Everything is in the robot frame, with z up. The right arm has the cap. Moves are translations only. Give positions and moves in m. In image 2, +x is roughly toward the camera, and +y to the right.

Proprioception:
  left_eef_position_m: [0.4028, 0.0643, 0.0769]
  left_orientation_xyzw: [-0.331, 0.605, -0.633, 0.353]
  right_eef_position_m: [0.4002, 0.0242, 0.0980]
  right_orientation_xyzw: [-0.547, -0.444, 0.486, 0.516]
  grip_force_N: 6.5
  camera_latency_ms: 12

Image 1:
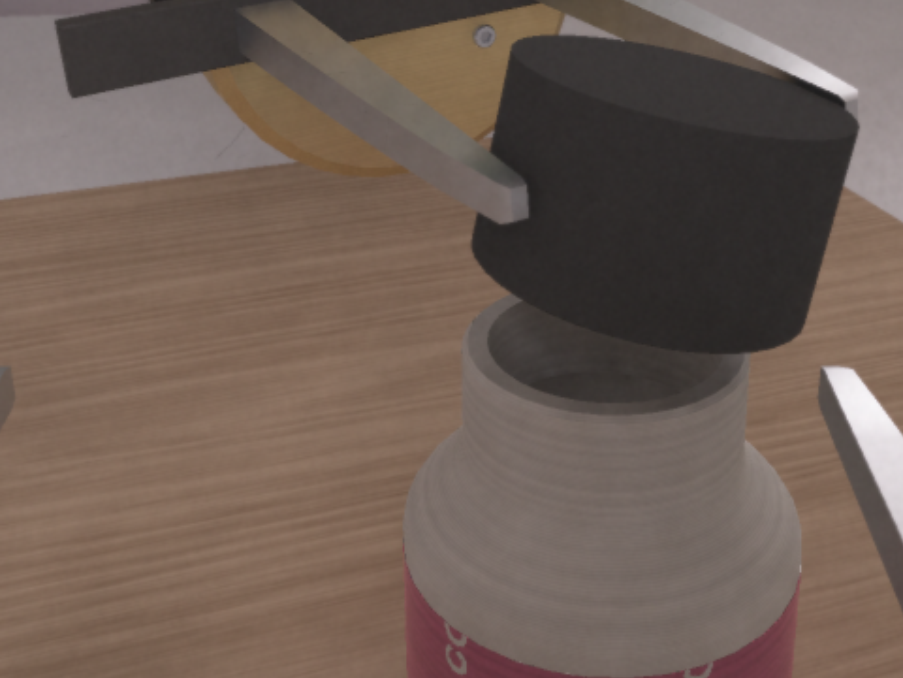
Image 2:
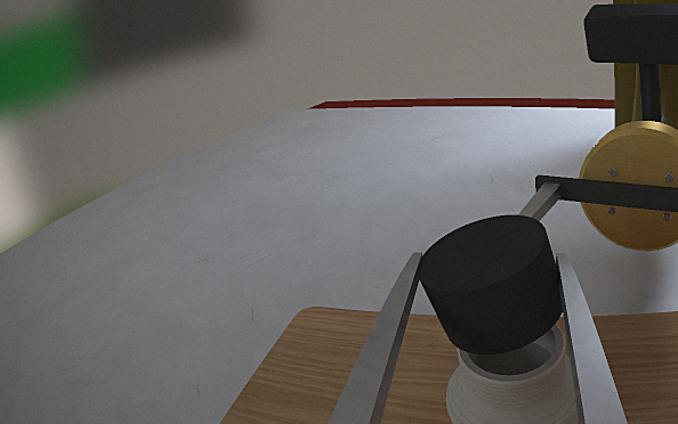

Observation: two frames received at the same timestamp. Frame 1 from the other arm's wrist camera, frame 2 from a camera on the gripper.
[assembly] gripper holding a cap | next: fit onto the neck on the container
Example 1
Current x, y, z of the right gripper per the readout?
[0.4002, 0.0242, 0.0980]

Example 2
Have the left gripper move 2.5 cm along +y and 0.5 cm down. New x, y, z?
[0.4028, 0.0893, 0.0719]

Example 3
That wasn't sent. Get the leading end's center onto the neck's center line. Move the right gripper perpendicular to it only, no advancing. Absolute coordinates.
[0.4055, 0.0251, 0.0980]
